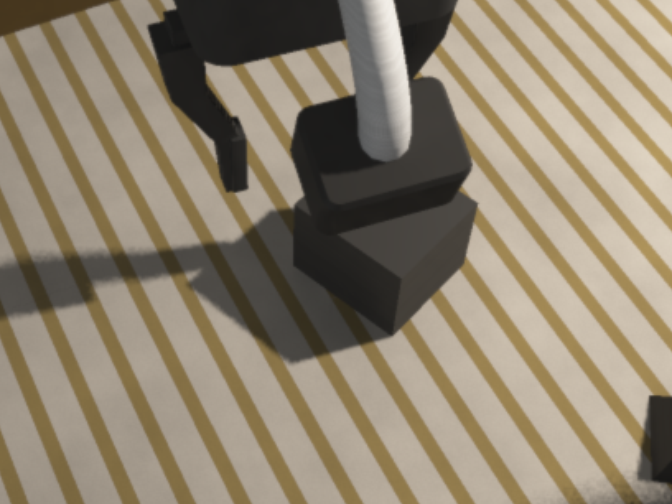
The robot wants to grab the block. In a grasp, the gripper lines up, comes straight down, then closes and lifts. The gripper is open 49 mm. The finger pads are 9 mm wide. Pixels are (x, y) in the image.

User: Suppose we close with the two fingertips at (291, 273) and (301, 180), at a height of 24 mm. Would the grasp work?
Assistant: No
